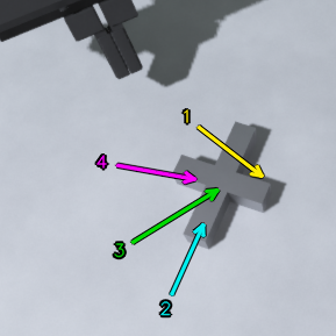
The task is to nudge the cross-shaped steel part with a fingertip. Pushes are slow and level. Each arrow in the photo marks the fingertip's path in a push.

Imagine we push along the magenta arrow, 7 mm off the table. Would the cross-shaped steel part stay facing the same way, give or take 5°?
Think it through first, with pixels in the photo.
The push goes from (117, 165) to (194, 179).
In the photo, it goes mostly right.
The center of mass is at (222, 183).
The push's line passes through the center of mass.
Pushing right, through the center of mass, slides it with almost no turn.
Answer: Yes.
